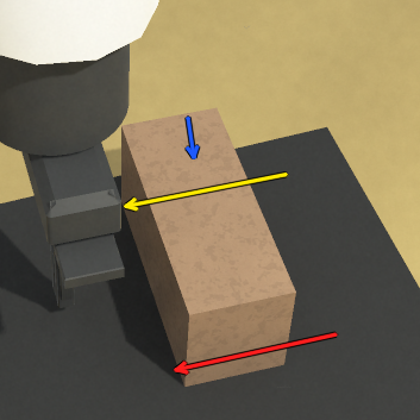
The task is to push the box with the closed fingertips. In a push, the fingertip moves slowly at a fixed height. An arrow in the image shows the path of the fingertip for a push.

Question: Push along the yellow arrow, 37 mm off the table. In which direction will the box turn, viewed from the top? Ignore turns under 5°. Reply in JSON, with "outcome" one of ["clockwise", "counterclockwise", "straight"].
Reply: {"outcome": "counterclockwise"}
